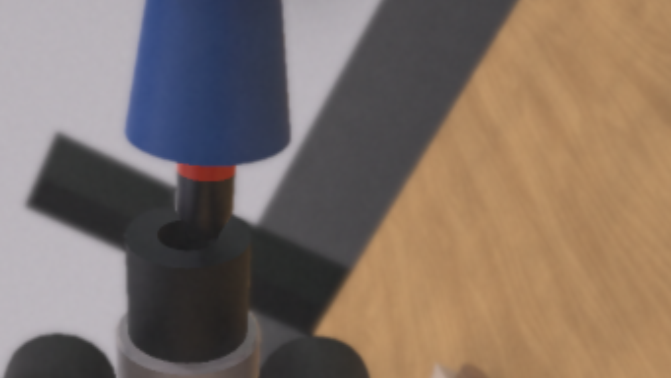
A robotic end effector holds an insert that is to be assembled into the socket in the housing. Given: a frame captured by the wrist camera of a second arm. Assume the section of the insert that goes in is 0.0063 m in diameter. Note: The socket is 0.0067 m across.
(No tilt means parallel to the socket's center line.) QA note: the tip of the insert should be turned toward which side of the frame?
Right
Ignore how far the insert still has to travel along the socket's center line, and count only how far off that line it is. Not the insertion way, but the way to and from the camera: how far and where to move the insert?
1.6 mm farther from the camera
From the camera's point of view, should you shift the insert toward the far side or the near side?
The far side
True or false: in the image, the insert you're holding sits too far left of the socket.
False
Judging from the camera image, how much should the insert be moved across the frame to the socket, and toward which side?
1.7 mm toward the left
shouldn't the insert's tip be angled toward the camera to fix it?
no
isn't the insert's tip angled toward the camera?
yes
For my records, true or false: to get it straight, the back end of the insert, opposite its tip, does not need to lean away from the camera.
True
